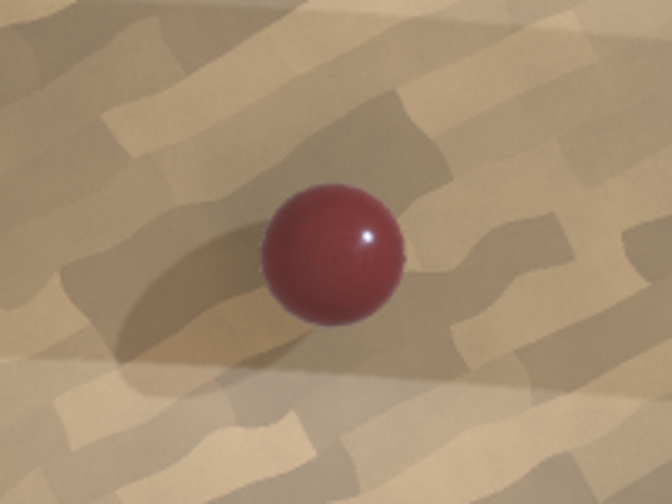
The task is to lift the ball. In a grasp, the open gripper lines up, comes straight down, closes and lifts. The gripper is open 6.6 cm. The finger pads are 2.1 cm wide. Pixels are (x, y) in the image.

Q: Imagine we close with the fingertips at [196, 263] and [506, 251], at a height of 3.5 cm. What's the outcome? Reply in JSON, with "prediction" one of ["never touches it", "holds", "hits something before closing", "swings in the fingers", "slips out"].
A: {"prediction": "never touches it"}
